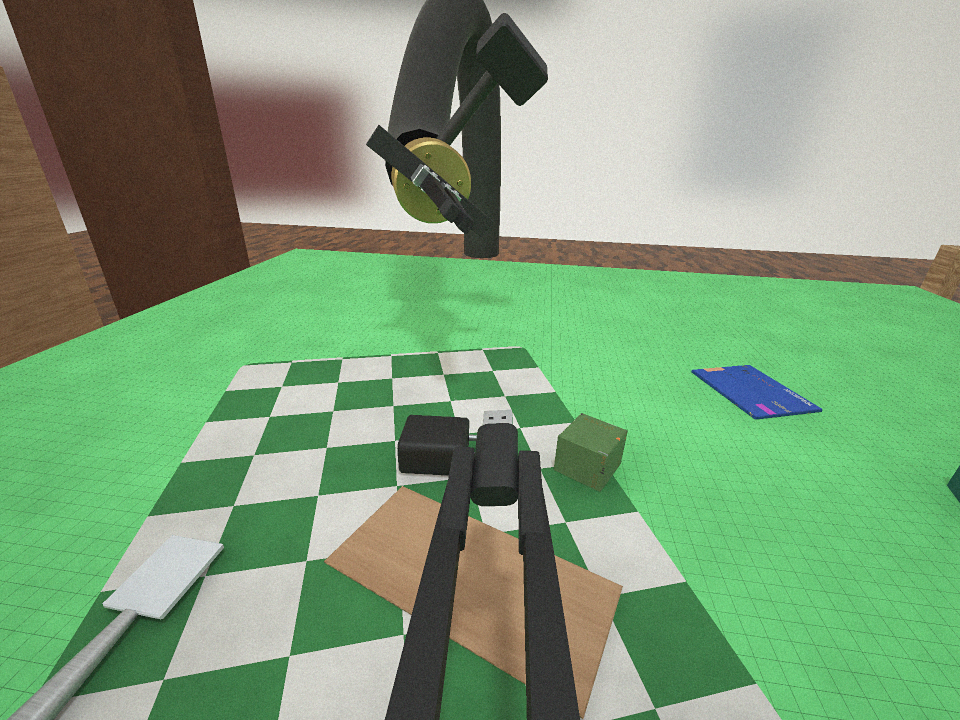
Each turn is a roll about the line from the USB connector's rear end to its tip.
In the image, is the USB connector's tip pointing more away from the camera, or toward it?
Away

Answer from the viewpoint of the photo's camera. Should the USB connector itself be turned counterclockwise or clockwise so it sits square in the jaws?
Clockwise
